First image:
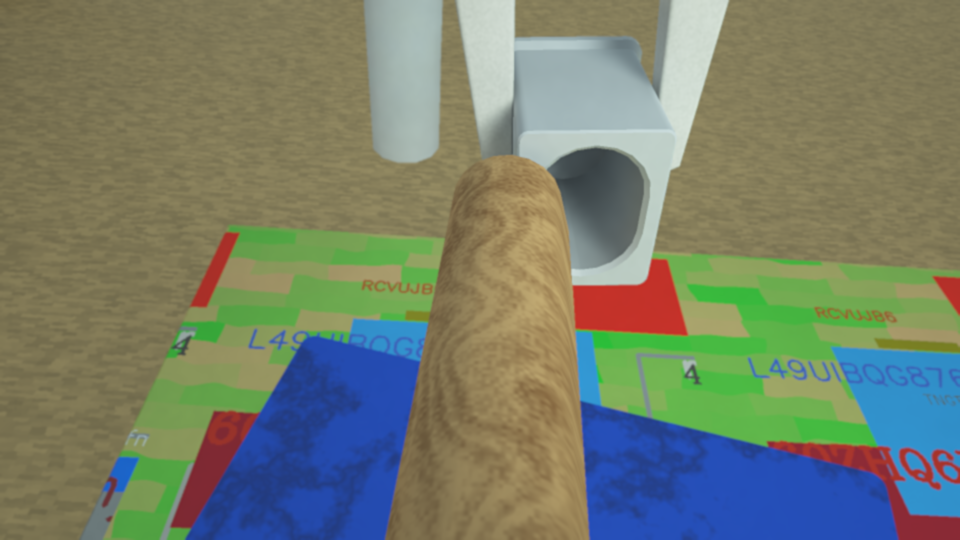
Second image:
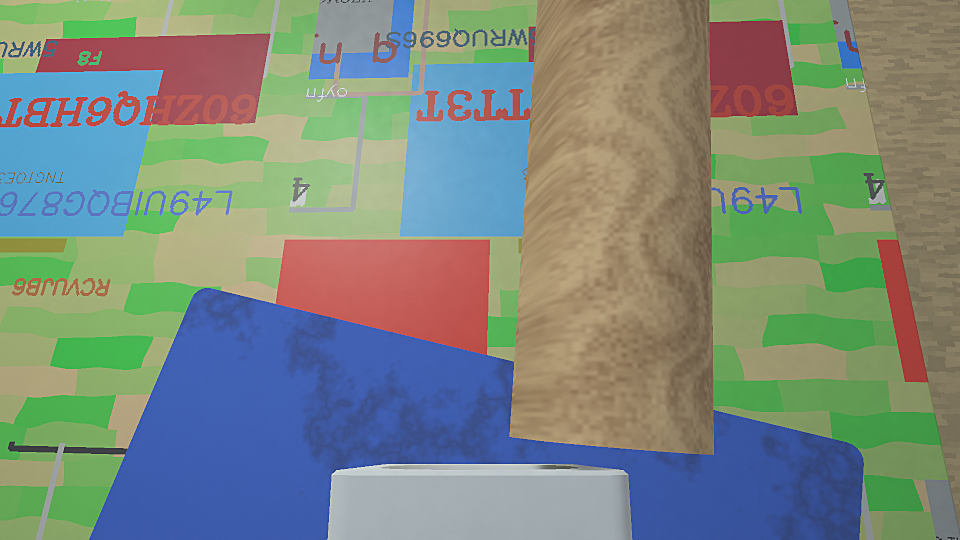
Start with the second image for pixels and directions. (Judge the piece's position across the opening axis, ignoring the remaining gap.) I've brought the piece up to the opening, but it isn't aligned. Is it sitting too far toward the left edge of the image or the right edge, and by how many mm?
The right edge, 15.3 mm
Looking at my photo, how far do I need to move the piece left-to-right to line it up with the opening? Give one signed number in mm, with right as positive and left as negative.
-15.3 mm
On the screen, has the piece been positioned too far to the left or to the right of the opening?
It has been positioned too far to the right.
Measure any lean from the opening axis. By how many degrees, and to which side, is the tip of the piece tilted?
4.6° to the left
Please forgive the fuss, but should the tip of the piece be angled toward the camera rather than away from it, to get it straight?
Yes
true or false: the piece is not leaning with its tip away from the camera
false
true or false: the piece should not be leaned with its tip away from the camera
true
